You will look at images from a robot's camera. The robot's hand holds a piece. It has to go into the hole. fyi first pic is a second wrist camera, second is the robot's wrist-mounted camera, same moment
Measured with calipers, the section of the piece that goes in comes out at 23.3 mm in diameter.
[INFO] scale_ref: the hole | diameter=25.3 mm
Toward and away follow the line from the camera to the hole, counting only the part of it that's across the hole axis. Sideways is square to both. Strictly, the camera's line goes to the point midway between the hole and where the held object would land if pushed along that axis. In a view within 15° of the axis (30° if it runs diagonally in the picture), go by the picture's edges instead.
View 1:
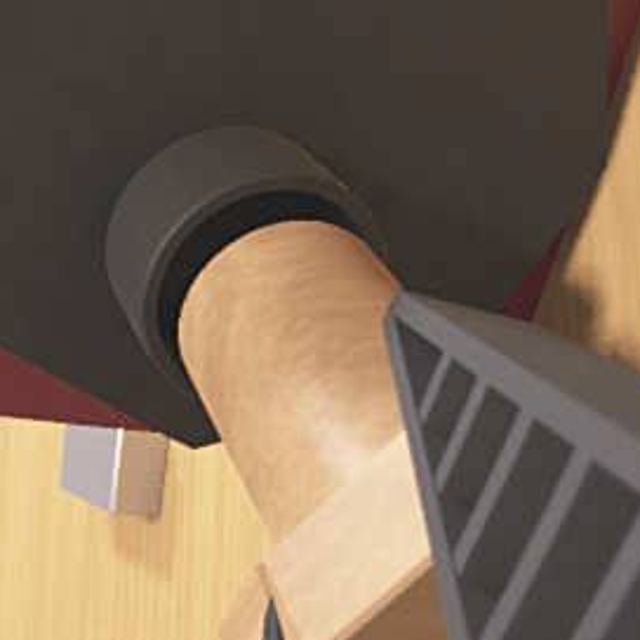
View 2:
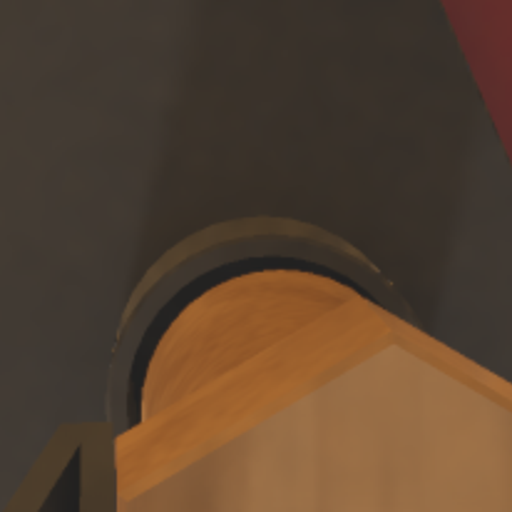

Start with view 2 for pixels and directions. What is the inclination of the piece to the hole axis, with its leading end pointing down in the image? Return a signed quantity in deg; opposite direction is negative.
-1.2

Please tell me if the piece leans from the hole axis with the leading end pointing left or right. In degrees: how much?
left, 2.9°

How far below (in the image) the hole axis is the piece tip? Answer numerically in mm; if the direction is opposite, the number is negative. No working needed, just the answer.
-0.4
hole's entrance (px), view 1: [268, 297]
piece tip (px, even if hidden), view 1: [279, 309]
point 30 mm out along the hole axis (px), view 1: [384, 442]
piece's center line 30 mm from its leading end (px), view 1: [387, 474]
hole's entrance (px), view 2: [274, 406]
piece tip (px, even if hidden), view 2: [279, 407]
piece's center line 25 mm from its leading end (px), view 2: [320, 494]
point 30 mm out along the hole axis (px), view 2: [299, 503]
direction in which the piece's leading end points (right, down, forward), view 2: [0.00, 0.06, 1.00]
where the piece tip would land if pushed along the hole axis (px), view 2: [277, 401]
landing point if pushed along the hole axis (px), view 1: [271, 300]

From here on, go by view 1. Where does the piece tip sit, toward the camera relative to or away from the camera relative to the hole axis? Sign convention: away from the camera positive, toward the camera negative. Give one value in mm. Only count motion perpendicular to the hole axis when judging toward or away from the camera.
0.5
